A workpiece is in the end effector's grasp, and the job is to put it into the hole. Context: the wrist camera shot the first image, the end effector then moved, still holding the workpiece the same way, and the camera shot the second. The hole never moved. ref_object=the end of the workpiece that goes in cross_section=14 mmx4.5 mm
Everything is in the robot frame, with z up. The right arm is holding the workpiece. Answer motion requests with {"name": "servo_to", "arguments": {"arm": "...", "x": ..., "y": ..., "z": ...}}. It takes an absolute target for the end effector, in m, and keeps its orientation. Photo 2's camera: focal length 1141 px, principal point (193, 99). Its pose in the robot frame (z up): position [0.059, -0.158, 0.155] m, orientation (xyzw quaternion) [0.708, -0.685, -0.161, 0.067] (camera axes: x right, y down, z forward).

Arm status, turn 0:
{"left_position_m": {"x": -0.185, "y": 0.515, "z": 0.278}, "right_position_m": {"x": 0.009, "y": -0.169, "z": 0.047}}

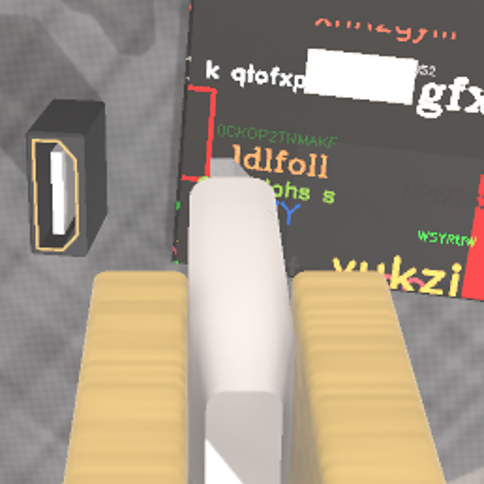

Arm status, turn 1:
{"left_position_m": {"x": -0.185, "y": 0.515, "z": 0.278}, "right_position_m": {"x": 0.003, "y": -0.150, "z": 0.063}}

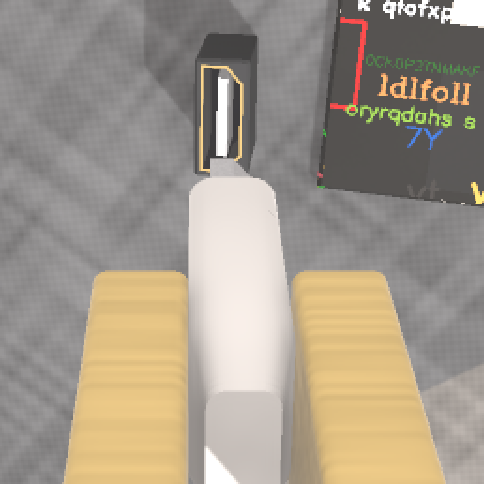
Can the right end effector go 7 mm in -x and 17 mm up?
{"name": "servo_to", "arguments": {"arm": "right", "x": -0.004, "y": -0.150, "z": 0.080}}
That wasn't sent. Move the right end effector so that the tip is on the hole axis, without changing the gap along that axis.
{"name": "servo_to", "arguments": {"arm": "right", "x": 0.006, "y": -0.146, "z": 0.063}}
